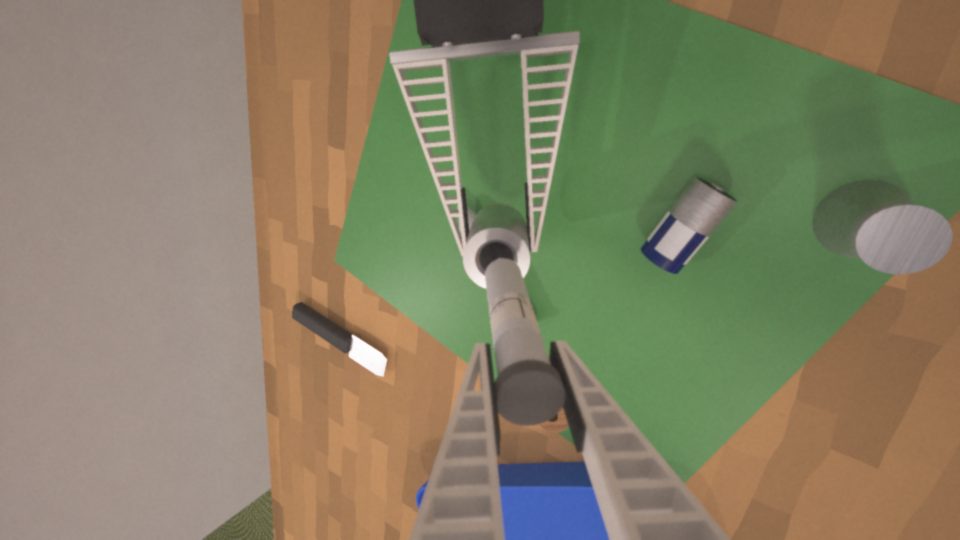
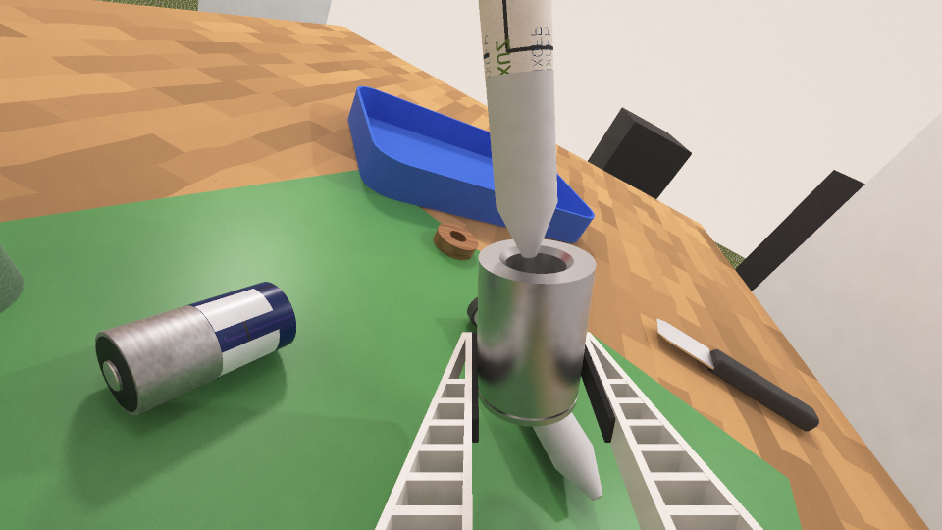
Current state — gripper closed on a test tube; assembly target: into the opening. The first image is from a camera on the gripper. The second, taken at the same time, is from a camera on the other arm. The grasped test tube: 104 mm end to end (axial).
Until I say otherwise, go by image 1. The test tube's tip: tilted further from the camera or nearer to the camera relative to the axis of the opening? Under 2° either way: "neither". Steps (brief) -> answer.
Tip at (500, 262)
50 mm back along its center line: (510, 309)
If it were straight, that would be at (497, 306)
The difference has a component of 2.8 px further from the camera
At about 2.08 px/mm, that's 2.8 / 2.08 = 1.3 mm
Its rear end leans asin(1.3 / 50) = 1° that way, so its tip points nearer to the camera
Final answer: neither
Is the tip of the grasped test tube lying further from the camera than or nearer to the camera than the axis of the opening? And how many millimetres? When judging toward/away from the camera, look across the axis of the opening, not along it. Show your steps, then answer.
Image 1: tip at (500, 262), opening at (496, 259)
Image 2: tip at (529, 255), opening at (536, 258)
Let g be the gap along the axis, d the offset away from image 1's camera, and s the offset to the right in image 1
s ≈ 2.1 mm
In image 1 it looks 1.0 mm out along the axis: 0.37 g + 0.93 d - 0.01 s = 1.0
In image 2 it looks 0.7 mm out along the axis: 0.92 g + 0.38 d - 0.01 s = 0.7
Solving: g = 0.4 mm, d = 0.9 mm
Final answer: Further, 0.9 mm
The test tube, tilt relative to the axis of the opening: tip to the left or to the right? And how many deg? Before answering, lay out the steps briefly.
Tip at (500, 262)
50 mm back along its center line: (510, 309)
If it were straight, that would be at (497, 306)
The difference has a component of 13.5 px to the right
At about 2.36 px/mm, that's 13.5 / 2.36 = 5.7 mm
Its rear end leans asin(5.7 / 50) = 7° that way, so its tip points to the left
Final answer: Left, 7°
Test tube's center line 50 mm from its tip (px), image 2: (519, 81)
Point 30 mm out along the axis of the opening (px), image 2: (543, 159)
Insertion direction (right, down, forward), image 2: [0.00, 0.92, 0.40]
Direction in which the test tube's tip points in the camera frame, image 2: [0.10, 0.93, 0.36]
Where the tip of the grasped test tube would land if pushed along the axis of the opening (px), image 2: (529, 256)
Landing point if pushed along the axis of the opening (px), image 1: (500, 261)
